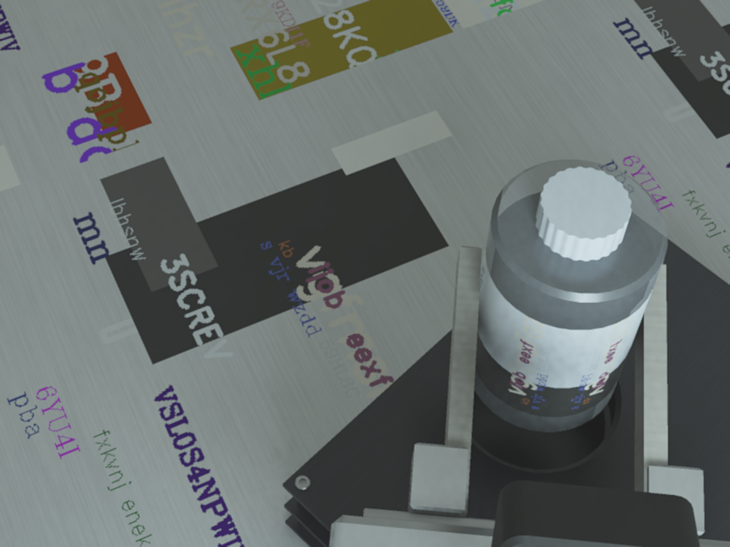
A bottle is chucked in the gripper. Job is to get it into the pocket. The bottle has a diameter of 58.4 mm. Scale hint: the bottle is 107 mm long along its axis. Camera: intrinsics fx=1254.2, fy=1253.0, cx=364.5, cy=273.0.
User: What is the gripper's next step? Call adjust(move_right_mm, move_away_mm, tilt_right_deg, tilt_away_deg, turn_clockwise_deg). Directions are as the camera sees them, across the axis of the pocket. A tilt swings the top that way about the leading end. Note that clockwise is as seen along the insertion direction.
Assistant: adjust(1.0, -2.3, 1, -2, 0)
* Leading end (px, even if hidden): (541, 367)
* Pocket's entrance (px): (535, 392)
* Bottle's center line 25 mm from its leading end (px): (550, 334)
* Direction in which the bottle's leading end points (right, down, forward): [-0.02, 0.56, 0.83]
